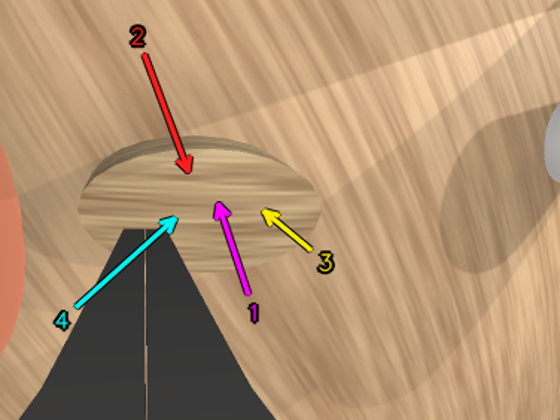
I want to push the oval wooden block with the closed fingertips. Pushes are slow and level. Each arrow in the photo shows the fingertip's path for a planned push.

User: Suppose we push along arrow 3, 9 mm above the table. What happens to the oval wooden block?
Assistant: It slides, and turns counterclockwise by about 5° (seen from above).
